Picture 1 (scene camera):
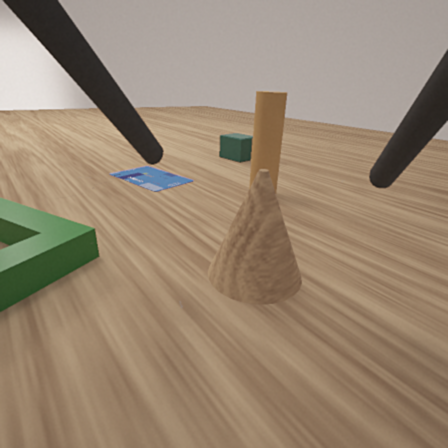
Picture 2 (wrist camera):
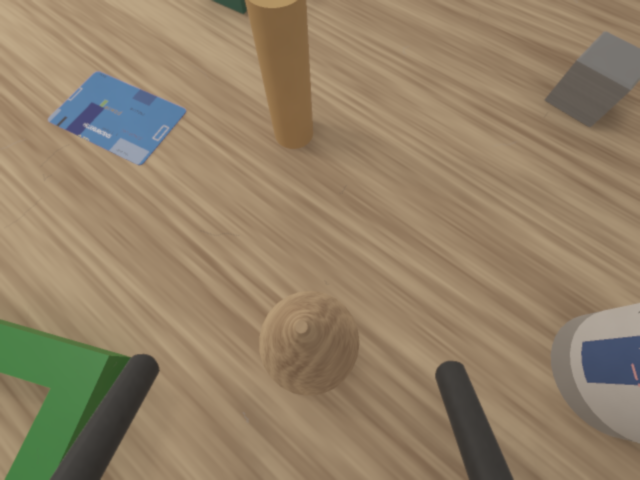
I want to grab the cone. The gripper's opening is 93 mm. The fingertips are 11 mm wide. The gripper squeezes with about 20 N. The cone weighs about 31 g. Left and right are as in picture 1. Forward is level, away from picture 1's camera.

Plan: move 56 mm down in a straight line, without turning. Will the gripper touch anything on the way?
No.
